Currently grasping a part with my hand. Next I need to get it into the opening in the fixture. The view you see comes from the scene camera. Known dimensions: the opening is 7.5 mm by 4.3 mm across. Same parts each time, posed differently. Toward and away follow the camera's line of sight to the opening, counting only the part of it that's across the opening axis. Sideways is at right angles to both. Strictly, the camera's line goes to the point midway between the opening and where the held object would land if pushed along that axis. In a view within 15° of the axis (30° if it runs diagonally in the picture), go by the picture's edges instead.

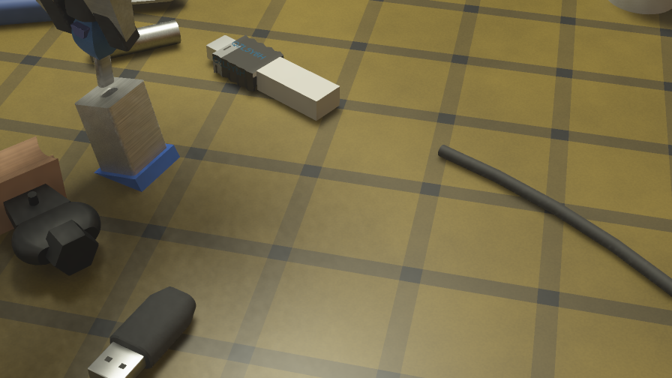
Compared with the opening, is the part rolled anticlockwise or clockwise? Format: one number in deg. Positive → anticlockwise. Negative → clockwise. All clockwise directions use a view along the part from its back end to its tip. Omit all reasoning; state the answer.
-10
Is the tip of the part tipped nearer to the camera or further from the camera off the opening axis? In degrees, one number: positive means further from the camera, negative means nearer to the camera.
10
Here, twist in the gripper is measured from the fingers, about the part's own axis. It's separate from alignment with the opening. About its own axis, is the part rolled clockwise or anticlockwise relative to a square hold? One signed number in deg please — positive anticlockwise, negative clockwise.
-10
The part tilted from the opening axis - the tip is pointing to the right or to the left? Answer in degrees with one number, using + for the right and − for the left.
-9
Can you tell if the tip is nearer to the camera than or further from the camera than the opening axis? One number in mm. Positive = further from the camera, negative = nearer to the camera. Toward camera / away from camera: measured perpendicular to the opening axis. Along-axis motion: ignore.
0.2

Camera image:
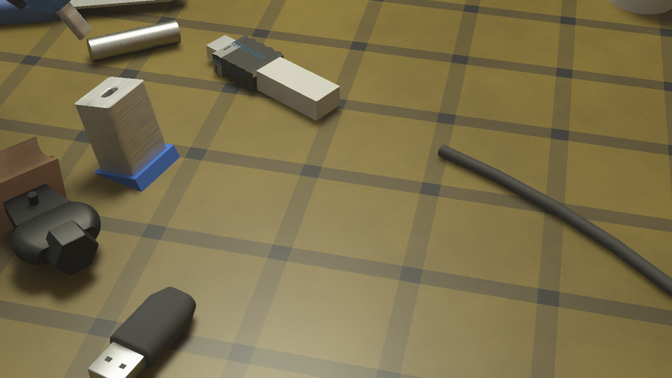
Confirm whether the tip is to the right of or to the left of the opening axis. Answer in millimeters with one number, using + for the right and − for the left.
-0.6
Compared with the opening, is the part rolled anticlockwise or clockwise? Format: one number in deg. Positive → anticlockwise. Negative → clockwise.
0
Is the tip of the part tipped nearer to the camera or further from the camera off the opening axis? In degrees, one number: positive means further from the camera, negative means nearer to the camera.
-14
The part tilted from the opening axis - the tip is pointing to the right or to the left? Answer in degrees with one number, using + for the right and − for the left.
20
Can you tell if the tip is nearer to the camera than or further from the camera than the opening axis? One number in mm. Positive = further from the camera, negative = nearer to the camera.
-1.7

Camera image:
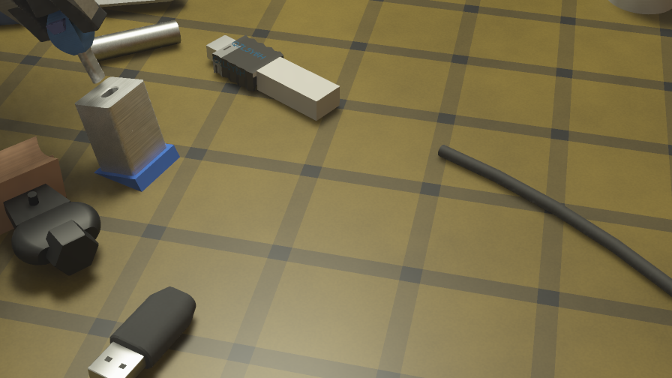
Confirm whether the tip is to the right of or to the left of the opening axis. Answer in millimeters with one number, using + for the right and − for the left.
-1.8
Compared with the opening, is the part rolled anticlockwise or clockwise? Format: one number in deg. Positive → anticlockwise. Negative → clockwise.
18
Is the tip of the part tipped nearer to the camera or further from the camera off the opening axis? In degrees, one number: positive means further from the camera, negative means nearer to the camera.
-8
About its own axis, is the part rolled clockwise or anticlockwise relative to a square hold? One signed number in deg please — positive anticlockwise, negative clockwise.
18
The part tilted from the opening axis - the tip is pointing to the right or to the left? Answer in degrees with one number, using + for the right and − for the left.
8
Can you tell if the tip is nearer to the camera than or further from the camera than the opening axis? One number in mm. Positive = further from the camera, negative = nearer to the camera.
6.8

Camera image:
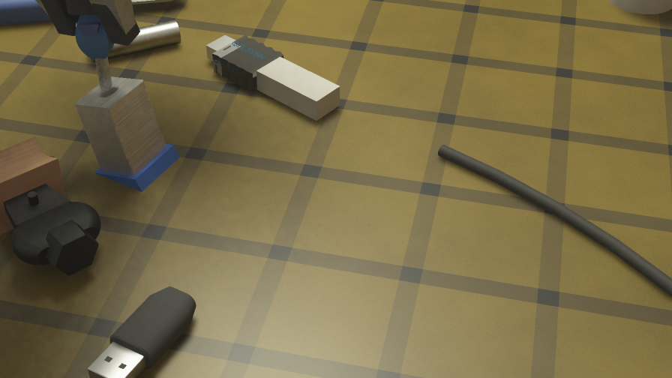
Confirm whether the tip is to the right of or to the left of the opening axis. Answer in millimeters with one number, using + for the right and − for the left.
-0.3
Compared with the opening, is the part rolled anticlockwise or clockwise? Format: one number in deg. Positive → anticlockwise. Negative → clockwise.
28
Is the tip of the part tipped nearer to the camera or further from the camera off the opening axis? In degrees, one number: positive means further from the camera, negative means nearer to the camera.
-1
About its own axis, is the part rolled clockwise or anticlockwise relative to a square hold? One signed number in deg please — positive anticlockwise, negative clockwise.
28
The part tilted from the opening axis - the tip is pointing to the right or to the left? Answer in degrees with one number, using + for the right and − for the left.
-10

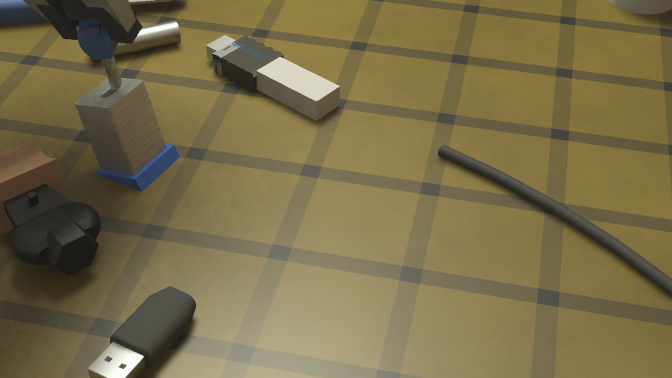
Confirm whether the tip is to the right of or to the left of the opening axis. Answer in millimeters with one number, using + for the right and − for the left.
3.3
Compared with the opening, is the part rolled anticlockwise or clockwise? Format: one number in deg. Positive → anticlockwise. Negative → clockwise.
28
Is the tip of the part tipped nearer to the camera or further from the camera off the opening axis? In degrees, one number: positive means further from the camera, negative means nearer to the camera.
2
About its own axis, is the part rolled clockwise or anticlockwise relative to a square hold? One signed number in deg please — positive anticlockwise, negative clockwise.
28
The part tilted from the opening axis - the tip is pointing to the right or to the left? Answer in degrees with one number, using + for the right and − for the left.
-1
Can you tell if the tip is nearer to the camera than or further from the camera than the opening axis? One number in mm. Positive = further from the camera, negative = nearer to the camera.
-3.6
